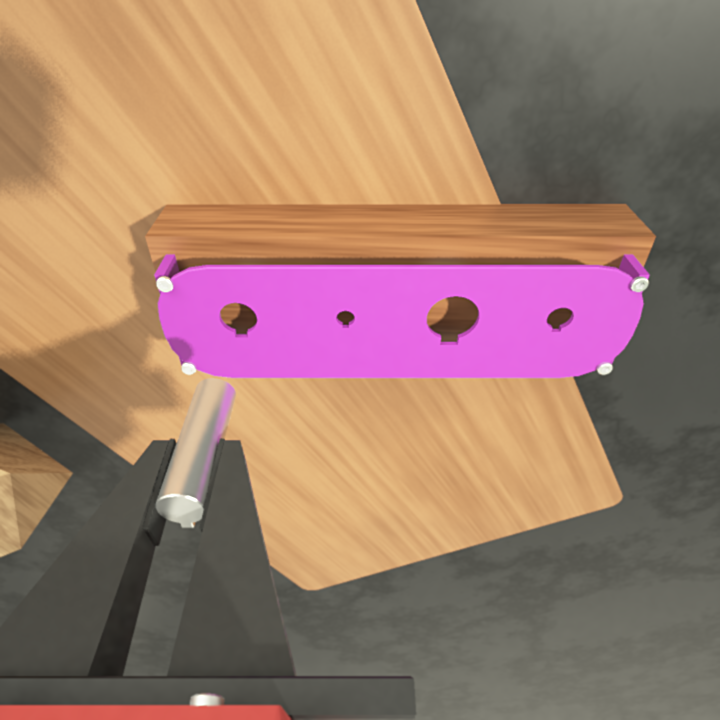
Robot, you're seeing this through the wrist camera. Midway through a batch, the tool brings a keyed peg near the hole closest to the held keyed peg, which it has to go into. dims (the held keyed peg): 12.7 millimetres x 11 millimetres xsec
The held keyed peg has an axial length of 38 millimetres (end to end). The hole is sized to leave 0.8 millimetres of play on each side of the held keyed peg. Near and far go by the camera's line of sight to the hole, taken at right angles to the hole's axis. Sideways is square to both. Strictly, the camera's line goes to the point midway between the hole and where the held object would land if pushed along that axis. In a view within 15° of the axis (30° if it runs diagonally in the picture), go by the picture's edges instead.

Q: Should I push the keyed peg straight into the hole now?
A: Yes. It's lined up and straight, so push it straight in.
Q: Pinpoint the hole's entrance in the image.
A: (238, 318)
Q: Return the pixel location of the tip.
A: (216, 392)
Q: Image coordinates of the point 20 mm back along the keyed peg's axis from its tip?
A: (199, 448)
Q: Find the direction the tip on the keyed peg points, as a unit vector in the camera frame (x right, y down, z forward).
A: [0.00, -0.65, 0.76]
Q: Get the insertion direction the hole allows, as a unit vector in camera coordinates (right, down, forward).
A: [0.00, -0.65, 0.76]
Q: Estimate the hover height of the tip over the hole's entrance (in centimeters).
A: 3.5
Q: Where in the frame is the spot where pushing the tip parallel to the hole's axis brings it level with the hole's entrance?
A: (238, 317)
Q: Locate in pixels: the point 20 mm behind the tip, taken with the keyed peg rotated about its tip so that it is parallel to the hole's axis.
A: (199, 448)
